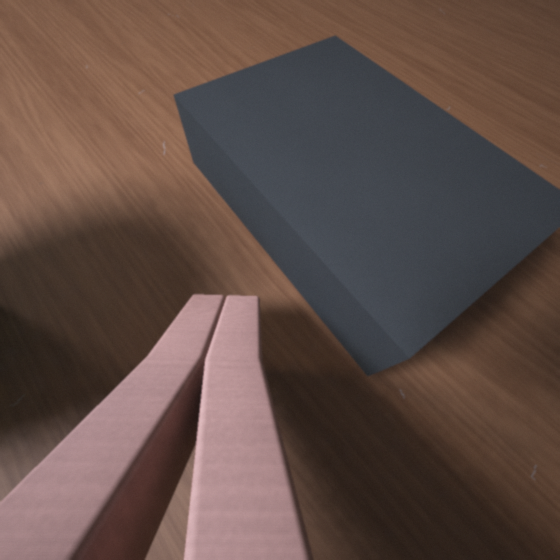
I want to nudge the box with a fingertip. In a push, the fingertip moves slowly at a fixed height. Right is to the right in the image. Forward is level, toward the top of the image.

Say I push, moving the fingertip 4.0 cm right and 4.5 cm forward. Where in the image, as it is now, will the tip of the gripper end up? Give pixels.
[343, 207]

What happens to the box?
It slides, and turns counterclockwise by about 15° (seen from above).
